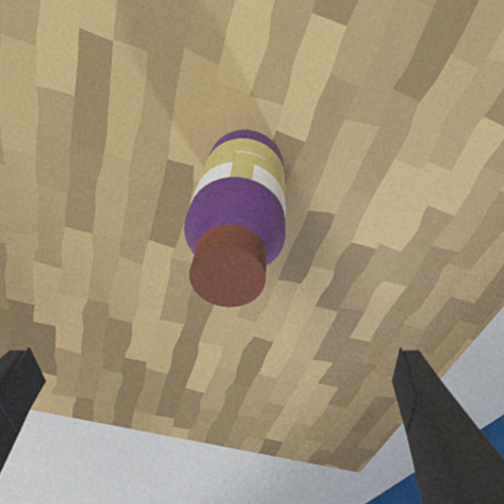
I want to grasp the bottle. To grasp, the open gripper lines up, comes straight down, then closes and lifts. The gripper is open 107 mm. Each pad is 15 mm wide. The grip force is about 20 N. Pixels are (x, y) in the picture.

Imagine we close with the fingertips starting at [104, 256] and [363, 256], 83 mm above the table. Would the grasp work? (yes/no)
yes
